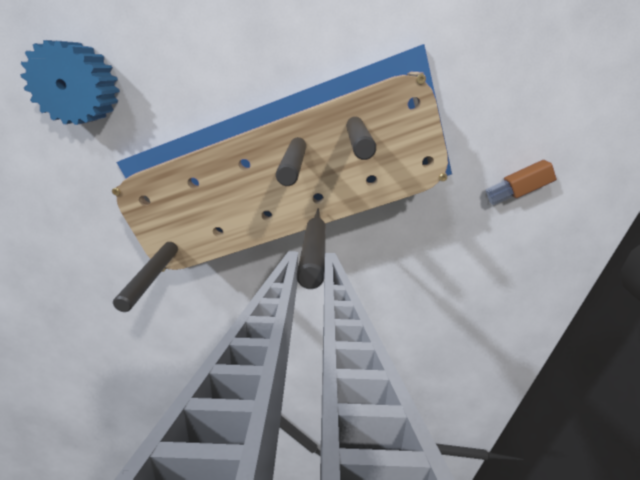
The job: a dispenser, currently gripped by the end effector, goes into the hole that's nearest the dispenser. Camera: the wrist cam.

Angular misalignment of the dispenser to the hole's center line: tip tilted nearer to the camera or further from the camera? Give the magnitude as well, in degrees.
Further, 7 deg

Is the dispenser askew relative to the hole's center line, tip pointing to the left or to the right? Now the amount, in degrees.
Right, 1 deg

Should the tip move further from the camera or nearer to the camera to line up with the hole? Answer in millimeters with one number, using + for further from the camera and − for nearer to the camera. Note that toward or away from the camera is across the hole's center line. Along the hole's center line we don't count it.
-5

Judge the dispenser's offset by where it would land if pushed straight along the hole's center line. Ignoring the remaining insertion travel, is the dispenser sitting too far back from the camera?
Yes.
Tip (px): (318, 208)
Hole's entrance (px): (318, 198)
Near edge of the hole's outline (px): (318, 193)
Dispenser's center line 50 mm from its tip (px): (315, 231)
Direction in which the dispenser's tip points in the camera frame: [0.02, -0.30, 0.95]
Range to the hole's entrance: 23.8 cm
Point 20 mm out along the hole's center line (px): (317, 209)
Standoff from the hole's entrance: 5 mm
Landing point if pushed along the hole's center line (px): (318, 205)
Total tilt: 7 deg
